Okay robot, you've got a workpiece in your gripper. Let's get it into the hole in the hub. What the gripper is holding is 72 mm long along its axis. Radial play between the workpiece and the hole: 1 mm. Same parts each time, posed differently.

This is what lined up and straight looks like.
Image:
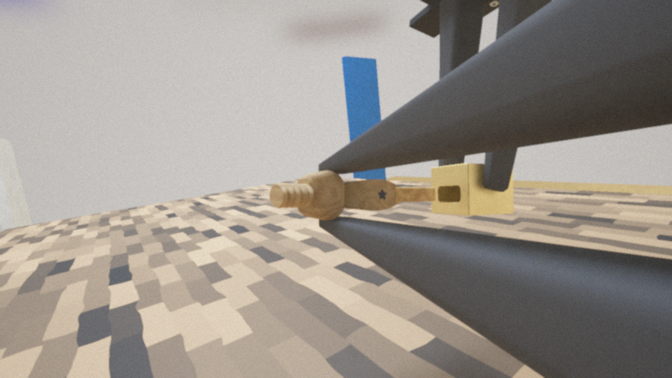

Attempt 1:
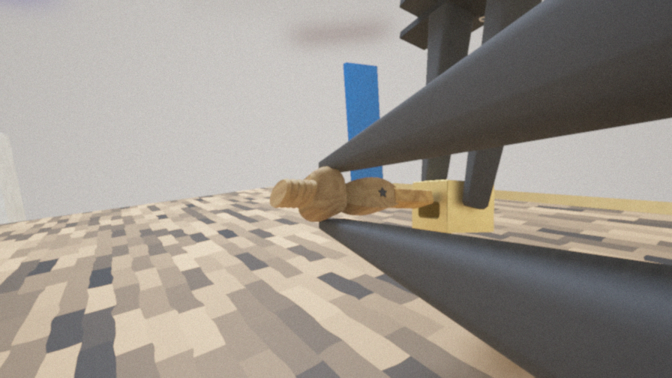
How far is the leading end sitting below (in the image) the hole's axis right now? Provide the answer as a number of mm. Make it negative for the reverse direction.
-4.9
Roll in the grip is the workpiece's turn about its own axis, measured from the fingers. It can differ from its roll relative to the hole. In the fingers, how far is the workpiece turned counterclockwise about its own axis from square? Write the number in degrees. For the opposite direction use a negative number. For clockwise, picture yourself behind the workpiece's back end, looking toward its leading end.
+14
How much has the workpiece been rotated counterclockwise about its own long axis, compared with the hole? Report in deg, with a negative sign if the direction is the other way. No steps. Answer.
+14
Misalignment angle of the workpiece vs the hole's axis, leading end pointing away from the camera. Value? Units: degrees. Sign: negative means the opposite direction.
+3
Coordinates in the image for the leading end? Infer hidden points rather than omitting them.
(423, 199)
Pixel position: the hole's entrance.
(428, 209)

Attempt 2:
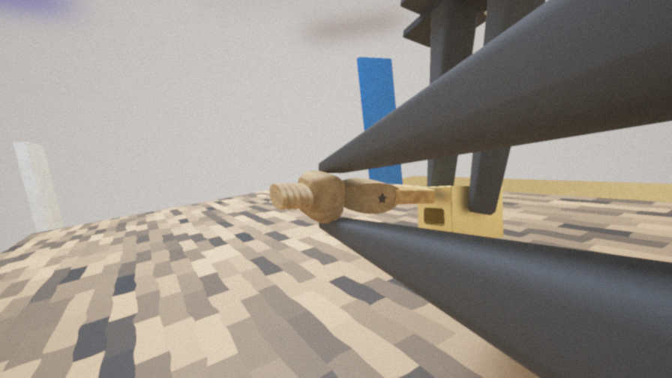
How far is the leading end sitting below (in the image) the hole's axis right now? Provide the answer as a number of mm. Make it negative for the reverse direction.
-10.7
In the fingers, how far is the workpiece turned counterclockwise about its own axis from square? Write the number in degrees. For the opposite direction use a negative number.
-10
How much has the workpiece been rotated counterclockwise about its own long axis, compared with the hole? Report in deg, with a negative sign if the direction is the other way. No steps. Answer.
-10
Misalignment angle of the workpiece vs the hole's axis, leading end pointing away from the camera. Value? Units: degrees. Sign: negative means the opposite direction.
+3
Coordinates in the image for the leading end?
(425, 194)
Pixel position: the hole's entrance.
(433, 216)

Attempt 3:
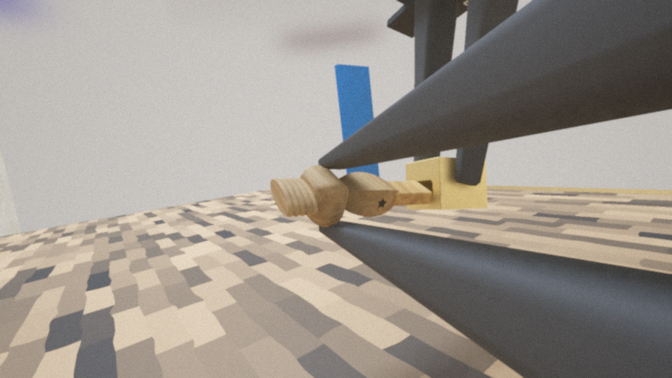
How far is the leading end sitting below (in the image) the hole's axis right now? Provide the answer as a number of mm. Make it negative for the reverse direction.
+1.5
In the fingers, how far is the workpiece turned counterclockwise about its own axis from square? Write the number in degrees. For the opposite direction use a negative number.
-28
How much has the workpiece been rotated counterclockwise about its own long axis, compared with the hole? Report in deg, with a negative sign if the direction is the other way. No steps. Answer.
-30
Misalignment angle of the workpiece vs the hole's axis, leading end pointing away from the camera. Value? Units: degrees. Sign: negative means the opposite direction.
+4
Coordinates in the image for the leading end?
(421, 192)
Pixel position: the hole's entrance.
(421, 189)

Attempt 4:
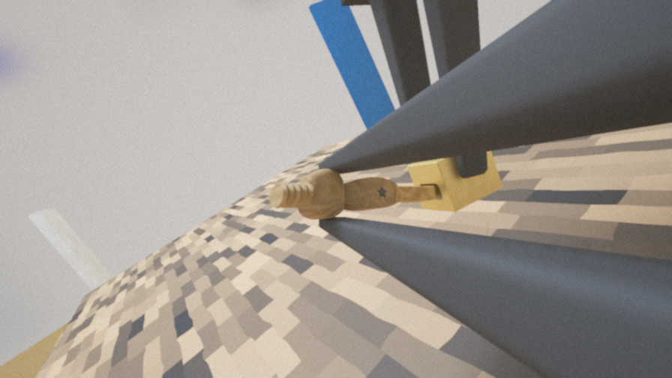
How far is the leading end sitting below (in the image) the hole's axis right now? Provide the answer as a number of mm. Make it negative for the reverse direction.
+0.1
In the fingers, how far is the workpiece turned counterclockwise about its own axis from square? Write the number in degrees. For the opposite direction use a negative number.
+6
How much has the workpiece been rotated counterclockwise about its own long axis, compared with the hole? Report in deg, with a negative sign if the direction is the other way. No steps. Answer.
+6
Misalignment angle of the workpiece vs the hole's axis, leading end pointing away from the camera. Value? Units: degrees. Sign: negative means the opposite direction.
+12
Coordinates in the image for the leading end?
(425, 194)
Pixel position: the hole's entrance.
(430, 191)

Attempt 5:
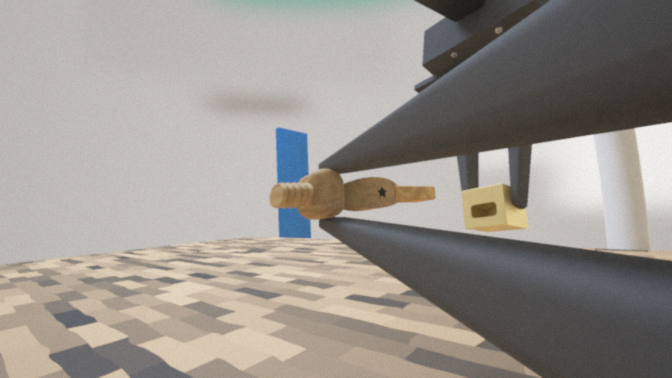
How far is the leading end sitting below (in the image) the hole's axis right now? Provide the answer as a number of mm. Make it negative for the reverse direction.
-1.1
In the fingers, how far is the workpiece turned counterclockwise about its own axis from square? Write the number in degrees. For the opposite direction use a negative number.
+7
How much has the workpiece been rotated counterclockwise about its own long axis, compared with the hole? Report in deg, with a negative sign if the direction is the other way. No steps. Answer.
-4
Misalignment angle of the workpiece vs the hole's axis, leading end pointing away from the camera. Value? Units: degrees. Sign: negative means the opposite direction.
-13
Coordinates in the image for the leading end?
(425, 194)
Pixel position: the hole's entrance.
(483, 210)
